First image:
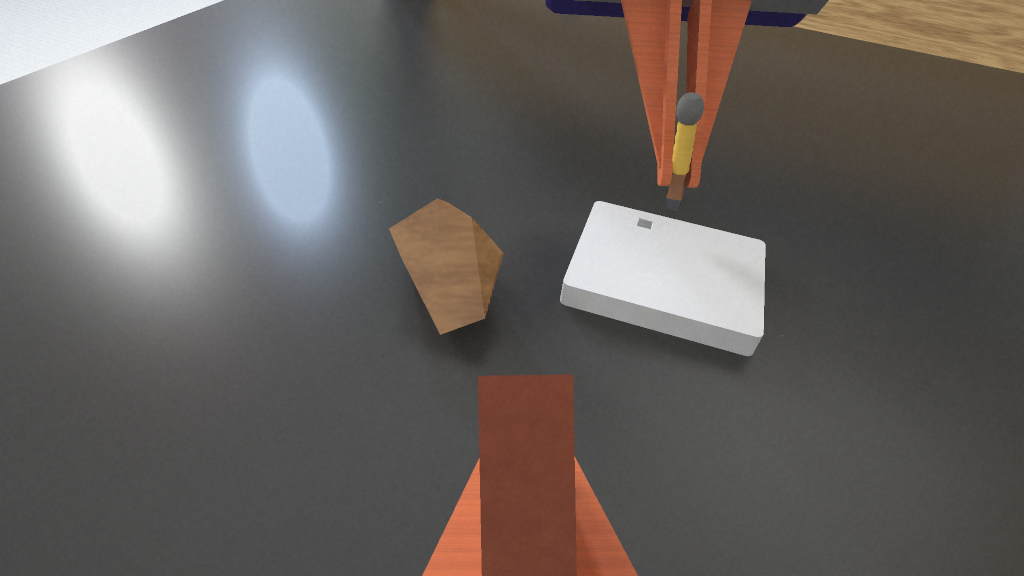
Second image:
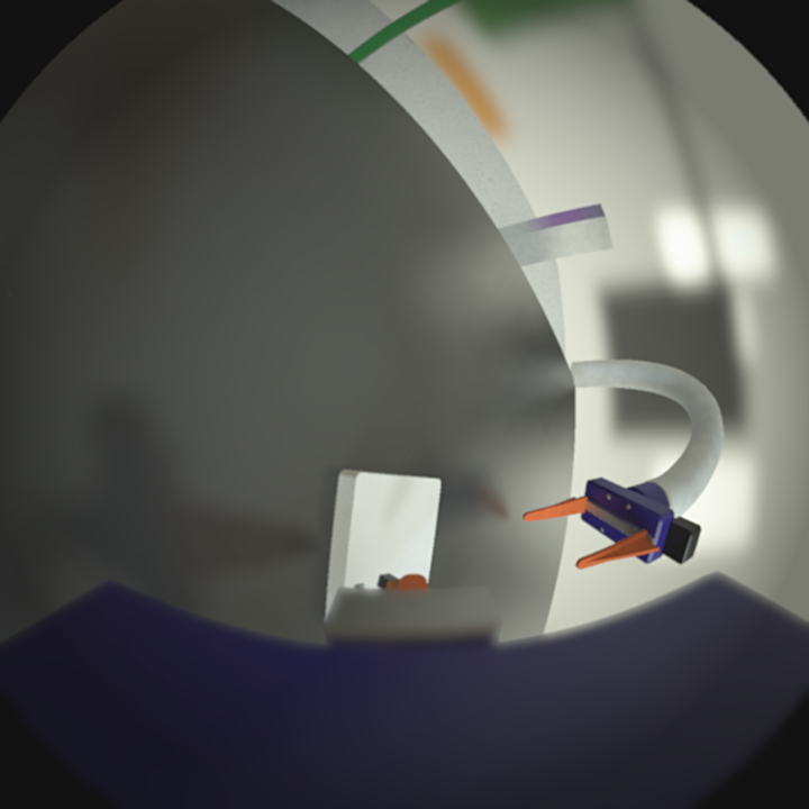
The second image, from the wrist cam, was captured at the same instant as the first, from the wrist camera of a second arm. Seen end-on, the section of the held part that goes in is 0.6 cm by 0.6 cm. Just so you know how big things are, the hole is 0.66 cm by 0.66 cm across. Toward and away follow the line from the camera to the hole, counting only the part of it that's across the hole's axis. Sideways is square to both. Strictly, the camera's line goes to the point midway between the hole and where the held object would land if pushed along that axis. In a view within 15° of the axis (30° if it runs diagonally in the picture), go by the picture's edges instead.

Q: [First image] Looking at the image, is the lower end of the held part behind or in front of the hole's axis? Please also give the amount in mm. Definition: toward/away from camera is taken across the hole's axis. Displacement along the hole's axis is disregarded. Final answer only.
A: in front, 0.2 mm
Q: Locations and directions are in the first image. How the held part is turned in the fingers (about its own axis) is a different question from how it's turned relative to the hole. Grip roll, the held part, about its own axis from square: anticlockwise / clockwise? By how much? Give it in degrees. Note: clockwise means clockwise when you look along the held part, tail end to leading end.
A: Unclear from this view: somewhere between 40° clockwise and 12° clockwise. I'd look again from closer, or from another side.
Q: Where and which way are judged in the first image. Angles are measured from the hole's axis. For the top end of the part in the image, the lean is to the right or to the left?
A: left
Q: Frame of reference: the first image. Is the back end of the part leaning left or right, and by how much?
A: Left, 6°
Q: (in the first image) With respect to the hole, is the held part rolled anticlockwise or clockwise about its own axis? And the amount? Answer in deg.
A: Can't tell exactly from this view: somewhere between 10° clockwise and 18° anticlockwise. A closer look or another angle would help.
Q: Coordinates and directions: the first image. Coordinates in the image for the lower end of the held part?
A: (673, 207)
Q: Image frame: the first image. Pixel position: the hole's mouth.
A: (645, 223)
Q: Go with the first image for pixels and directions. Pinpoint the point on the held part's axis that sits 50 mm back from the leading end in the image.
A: (690, 104)
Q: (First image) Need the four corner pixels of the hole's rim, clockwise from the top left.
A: (639, 218), (652, 221), (650, 229), (637, 225)
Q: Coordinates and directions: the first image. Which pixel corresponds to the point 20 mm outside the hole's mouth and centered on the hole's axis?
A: (654, 189)
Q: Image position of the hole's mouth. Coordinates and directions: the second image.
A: (359, 589)
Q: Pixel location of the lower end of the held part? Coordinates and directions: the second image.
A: (382, 579)
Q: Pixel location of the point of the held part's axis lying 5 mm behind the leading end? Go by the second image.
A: (390, 584)
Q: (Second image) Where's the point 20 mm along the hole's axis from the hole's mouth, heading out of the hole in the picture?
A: (390, 605)
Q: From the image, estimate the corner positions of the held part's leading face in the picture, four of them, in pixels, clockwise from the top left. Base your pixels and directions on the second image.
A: (379, 574), (388, 572), (385, 584), (376, 586)
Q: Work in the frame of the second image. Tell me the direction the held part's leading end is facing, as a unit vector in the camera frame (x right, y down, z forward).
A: [-0.73, -0.06, 0.68]
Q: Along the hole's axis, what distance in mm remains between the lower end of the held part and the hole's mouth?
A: 13.2 mm
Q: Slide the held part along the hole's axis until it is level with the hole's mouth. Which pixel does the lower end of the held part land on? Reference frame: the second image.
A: (362, 570)
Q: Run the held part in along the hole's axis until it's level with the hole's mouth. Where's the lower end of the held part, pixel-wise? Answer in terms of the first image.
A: (666, 229)
